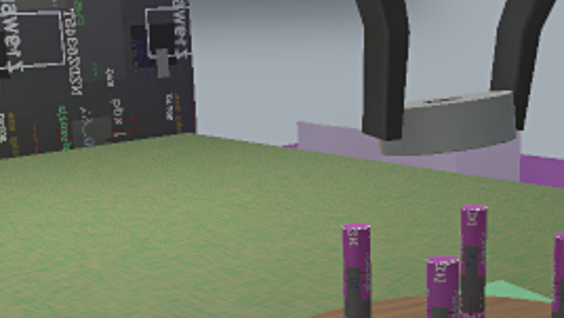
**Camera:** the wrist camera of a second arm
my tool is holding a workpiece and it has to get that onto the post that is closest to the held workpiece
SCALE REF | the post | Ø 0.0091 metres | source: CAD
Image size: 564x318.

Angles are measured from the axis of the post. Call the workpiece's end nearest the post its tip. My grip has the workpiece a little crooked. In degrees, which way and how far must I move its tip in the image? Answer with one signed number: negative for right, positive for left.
7°
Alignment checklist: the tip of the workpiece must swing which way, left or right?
left
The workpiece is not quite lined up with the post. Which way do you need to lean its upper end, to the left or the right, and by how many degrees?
To the right, 7°
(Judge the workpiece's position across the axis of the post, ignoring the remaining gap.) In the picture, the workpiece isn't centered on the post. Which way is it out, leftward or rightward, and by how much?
Rightward, 1.1 mm
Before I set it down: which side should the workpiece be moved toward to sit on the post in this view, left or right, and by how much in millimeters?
Left, 1.1 millimeters
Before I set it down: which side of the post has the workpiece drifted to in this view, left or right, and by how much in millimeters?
Right, 1.1 millimeters
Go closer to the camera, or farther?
Closer.
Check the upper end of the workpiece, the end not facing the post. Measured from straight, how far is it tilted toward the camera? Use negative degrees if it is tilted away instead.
-3°
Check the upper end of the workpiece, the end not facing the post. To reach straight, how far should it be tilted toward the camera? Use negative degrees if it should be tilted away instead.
3°
